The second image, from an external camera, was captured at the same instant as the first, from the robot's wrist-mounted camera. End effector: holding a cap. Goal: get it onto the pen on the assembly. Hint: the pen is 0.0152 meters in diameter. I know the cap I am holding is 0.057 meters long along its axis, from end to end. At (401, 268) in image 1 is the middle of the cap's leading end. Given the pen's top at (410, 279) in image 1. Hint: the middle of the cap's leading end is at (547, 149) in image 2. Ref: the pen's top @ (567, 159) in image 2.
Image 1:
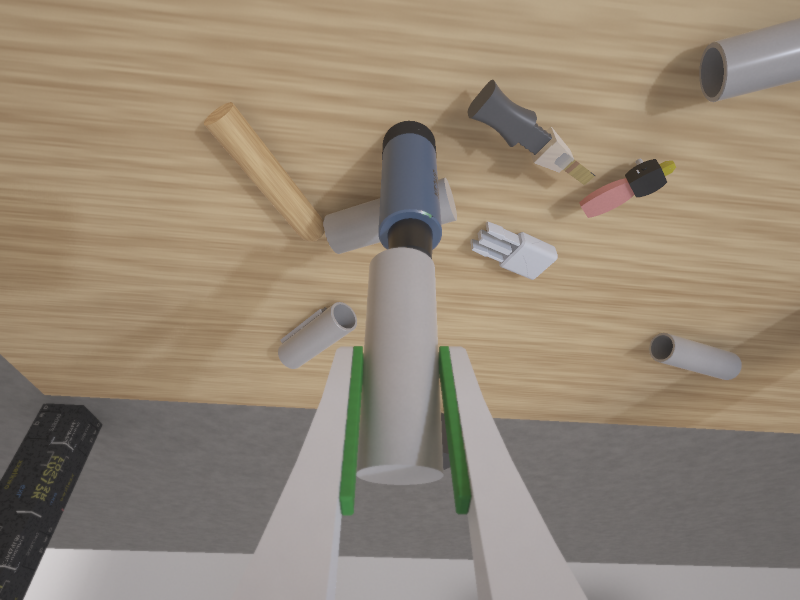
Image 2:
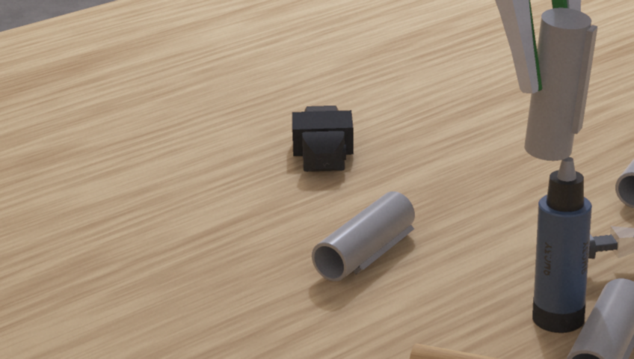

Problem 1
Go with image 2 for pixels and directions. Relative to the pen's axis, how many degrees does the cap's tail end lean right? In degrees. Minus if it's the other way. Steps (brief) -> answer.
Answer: Leading end at (547, 149)
50 mm back along its center line: (563, 36)
If it were straight, that would be at (554, 32)
The difference has a component of 10.2 px right
At about 2.64 px/mm, that's 10.2 / 2.64 = 3.9 mm
Its tail end leans asin(3.9 / 50) = 4° that way, so its leading end points left
So: 4

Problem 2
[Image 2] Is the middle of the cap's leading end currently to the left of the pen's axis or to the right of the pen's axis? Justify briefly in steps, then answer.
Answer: Leading end at (547, 149), pen at (567, 159)
Gap along the axis ≈ 2.7 mm
Pushed straight on, it lands at (547, 155)
Its miss has a component of 20.3 px left
Scale that way ≈ 2.53 px/mm
Offset = 20.3 / 2.53 = 8.0 mm
So: Left

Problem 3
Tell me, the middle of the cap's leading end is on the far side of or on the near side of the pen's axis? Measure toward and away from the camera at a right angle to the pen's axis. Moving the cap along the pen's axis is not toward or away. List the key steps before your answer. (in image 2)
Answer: Image 2: leading end at (547, 149), pen at (567, 159)
Image 1: leading end at (401, 268), pen at (410, 279)
Let g be the gap along the axis, d the offset away from image 2's camera, and s the offset to the right in image 2
s ≈ -8.0 mm
In image 2 it looks 3.5 mm out along the axis: 0.9 g + 0.44 d = 3.5
In image 1 it looks -2.5 mm across the axis (right is positive): 0.83 d + 0.56 s = -2.5
Solving: g = 2.7 mm, d = 2.4 mm
So: Far side

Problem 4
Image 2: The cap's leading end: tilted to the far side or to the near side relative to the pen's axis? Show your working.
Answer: If it were straight, the cap would be seen about 64° from end-on
It's seen about 61° from end-on
Its tail end leans 64 - 61 = 3° to the near side, so its leading end points to the far side
So: Far side
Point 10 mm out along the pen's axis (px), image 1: (411, 304)
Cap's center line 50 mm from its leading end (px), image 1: (400, 441)
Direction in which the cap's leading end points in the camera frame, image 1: [0.01, -0.83, 0.56]
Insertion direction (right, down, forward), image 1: [0.01, -0.77, 0.64]
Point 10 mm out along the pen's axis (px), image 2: (569, 136)
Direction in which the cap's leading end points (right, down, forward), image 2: [-0.04, 0.86, 0.52]
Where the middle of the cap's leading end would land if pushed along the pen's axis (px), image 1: (401, 261)
